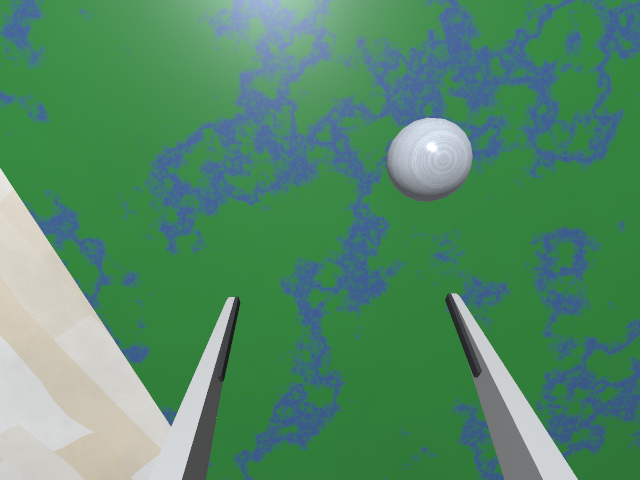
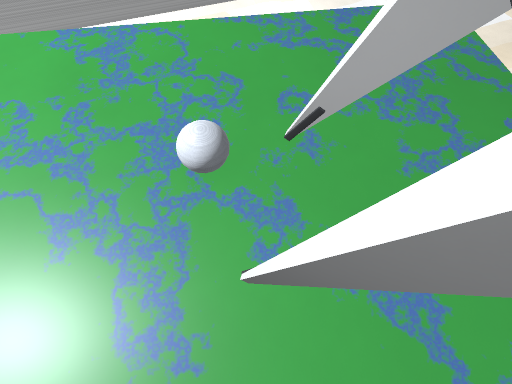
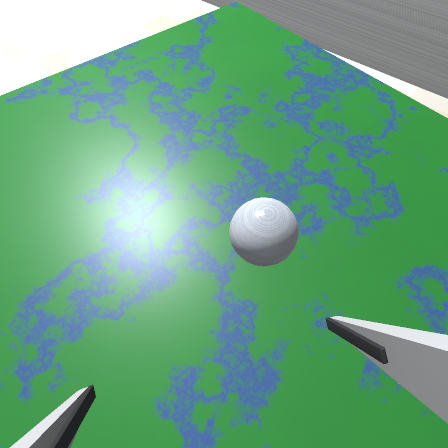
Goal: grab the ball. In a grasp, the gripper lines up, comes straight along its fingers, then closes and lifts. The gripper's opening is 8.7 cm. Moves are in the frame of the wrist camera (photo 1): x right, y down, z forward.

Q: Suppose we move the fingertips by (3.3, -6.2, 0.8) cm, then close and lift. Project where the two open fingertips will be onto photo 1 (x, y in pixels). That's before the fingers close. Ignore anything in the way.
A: (317, 157) and (512, 155)

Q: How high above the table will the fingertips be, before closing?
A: 2.0 cm

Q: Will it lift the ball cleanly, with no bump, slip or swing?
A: Yes
